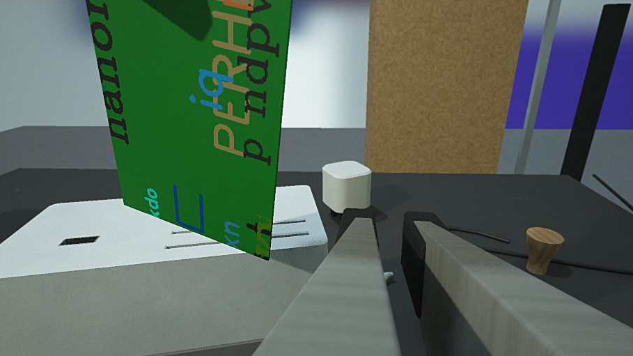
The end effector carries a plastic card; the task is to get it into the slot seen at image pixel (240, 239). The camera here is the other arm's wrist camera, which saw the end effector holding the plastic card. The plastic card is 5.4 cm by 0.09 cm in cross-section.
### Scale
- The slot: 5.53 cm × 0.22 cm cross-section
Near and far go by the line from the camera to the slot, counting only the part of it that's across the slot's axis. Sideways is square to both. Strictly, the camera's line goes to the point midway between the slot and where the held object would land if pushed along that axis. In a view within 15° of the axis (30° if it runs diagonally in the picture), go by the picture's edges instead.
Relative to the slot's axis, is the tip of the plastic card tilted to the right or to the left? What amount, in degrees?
left, 5°
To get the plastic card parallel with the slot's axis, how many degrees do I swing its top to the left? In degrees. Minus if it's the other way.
5
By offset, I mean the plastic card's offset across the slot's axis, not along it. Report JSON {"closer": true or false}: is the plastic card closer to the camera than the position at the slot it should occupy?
{"closer": true}
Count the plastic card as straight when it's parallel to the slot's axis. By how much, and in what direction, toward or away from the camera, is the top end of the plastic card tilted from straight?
12° toward the camera
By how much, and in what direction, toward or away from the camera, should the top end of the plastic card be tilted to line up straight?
12° away from the camera
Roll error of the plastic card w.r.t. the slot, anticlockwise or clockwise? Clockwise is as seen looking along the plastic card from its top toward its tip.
clockwise
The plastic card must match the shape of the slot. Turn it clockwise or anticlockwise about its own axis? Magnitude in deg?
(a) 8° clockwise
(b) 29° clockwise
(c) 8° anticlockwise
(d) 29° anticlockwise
d
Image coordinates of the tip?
(193, 231)
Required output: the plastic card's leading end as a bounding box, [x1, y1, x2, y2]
[127, 205, 265, 259]
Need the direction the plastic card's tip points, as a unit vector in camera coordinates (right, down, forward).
[-0.15, 0.84, 0.52]
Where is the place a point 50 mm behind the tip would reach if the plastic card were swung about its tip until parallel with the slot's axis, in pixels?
(164, 66)
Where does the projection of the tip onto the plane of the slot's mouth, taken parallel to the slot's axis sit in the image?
(200, 275)
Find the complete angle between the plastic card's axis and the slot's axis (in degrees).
13°
